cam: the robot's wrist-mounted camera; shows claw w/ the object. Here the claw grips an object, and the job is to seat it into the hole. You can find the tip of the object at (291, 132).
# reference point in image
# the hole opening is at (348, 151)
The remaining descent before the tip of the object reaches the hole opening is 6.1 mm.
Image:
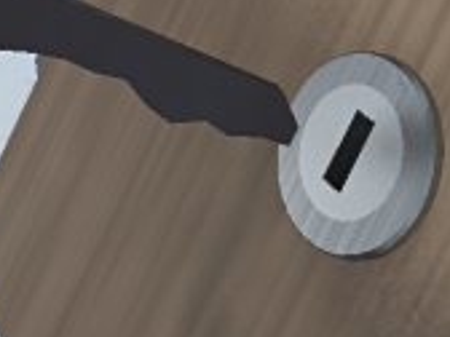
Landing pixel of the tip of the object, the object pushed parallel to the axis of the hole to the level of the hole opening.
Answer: (334, 143)
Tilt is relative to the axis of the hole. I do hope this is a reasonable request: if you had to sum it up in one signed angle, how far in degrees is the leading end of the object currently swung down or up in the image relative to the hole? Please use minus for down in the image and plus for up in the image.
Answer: -8°
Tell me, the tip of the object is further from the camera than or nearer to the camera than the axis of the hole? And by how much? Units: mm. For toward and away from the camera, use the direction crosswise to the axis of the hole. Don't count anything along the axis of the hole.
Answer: further, 2.0 mm
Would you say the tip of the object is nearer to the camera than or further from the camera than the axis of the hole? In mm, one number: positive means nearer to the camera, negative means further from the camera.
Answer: -2.0
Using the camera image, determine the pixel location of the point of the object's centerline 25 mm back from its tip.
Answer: (51, 33)
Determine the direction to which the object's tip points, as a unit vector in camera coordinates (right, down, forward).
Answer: [0.88, 0.41, 0.26]
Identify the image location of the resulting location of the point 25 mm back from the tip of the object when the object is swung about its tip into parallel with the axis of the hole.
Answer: (76, 80)
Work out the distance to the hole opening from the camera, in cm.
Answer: 10.9 cm
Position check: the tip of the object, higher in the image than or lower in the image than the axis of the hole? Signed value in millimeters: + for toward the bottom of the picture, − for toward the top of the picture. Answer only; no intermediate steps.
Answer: -0.4
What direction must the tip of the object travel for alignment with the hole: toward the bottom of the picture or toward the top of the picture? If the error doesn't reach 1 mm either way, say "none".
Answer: none
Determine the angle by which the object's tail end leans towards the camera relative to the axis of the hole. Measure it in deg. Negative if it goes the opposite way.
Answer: -20
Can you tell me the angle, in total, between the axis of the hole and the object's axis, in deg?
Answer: 21°
